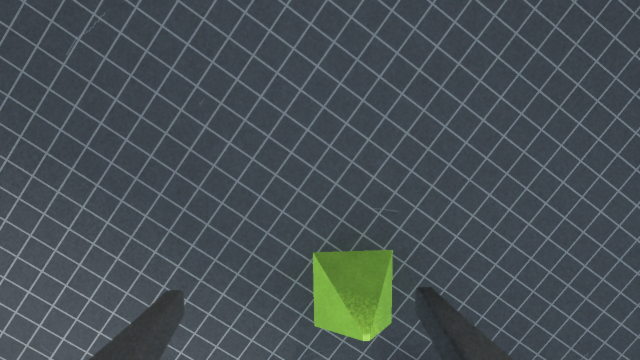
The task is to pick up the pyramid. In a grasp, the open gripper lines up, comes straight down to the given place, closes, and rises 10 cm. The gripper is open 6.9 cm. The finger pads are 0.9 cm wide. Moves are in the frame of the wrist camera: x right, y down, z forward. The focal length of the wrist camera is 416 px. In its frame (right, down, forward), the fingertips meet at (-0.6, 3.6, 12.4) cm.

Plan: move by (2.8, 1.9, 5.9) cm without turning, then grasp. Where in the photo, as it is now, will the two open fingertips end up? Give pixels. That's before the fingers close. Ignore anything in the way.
(291, 304) and (447, 302)

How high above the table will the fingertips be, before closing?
2.2 cm

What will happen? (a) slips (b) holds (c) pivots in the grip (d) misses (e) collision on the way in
b

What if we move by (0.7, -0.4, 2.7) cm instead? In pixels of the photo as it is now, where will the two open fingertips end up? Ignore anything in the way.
(229, 268) and (418, 266)

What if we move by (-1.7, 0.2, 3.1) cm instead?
(164, 282) and (350, 280)

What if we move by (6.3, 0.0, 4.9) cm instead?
(376, 266) and (538, 265)

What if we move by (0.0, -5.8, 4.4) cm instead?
(219, 123) and (390, 124)

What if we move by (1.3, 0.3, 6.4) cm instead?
(260, 267) and (412, 265)

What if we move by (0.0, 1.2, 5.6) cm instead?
(226, 291) and (386, 289)

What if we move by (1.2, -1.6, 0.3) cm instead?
(228, 245) and (452, 244)
